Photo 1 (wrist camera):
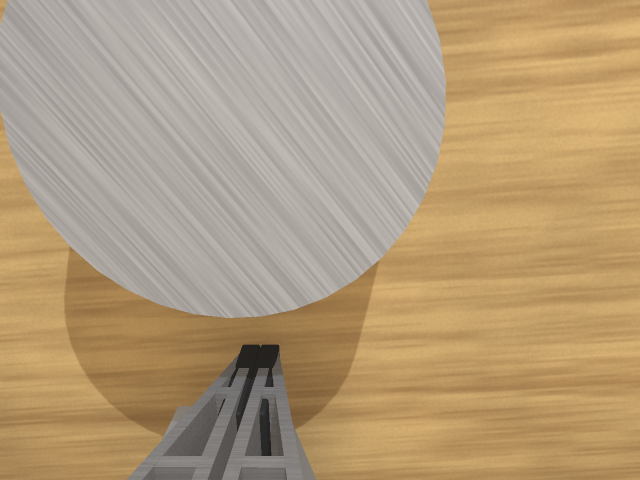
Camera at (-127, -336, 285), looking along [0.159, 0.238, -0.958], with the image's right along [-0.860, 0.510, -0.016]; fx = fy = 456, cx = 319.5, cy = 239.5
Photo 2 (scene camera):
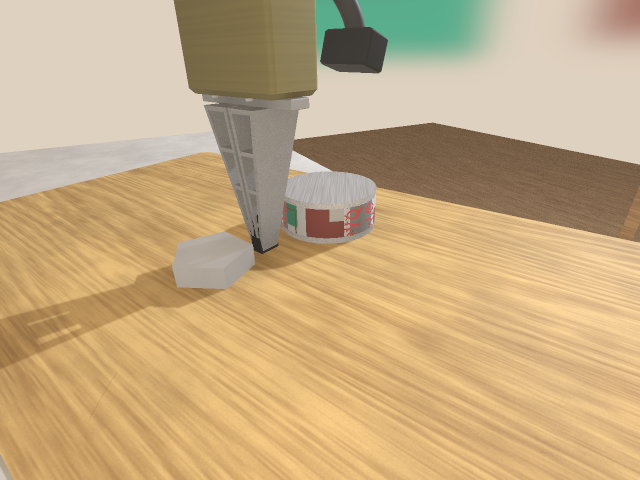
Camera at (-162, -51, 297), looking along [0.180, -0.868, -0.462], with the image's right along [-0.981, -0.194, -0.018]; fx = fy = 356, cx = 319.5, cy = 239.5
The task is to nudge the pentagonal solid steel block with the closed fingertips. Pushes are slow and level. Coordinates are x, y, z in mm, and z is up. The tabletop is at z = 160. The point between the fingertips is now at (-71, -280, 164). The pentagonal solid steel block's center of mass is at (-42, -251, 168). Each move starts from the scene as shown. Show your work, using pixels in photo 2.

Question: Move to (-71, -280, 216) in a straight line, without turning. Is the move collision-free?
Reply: Path of the gripper's tip: (265, 248) to (259, 183)
Height above the table: 4 mm to 56 mm
Nothing is in the way.
Answer: Yes.

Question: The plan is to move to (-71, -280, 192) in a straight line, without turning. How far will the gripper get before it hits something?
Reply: Path of the gripper's tip: (265, 248) to (262, 215)
Height above the table: 4 mm to 32 mm
Nothing is in the way.
Answer: All the way

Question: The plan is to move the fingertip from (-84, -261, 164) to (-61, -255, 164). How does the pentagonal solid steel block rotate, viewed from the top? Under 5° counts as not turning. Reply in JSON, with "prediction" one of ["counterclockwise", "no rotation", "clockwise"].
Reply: Center of mass: (212, 259)
Path: (273, 262) to (240, 263)
Looking along the push, its line passes 1 mm left of the center of mass.
That leaves almost no lever to turn it.
Answer: {"prediction": "no rotation"}

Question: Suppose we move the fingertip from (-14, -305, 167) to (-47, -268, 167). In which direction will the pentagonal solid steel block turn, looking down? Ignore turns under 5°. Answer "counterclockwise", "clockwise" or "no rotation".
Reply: Center of mass: (212, 259)
Path: (211, 226) to (229, 250)
Looking along the push, its line passes 15 mm left of the center of mass.
Pushing on the left turns it clockwise.
Answer: clockwise

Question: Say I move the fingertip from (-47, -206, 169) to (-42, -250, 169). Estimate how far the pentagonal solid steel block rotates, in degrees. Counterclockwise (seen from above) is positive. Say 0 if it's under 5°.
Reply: Center of mass: (212, 259)
Path: (185, 296) to (211, 259)
The line of the push goes through the center of mass.
That leaves almost no lever to turn it.
Answer: 0
